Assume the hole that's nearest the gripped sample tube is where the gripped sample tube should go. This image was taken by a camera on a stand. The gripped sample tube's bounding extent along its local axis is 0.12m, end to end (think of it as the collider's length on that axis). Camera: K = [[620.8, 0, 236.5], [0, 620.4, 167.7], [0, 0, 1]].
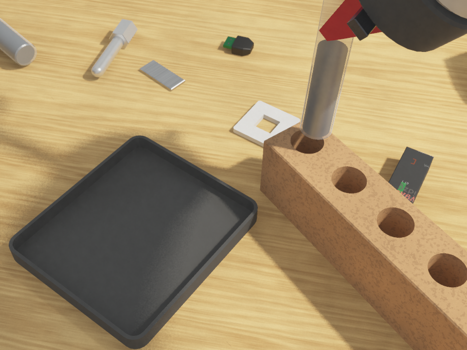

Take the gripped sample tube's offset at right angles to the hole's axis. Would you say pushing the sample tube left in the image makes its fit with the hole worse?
No
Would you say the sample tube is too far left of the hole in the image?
No
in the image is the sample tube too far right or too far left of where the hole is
too far right
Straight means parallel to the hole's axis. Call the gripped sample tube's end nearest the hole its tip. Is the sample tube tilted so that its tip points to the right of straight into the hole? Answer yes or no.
no
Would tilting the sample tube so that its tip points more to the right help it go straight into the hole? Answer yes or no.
yes
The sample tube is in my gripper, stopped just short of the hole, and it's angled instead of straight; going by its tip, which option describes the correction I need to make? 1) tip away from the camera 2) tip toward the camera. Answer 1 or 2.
1
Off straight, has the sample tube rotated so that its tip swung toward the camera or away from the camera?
Toward the camera
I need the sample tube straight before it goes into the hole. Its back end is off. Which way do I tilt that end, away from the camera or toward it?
Toward the camera.
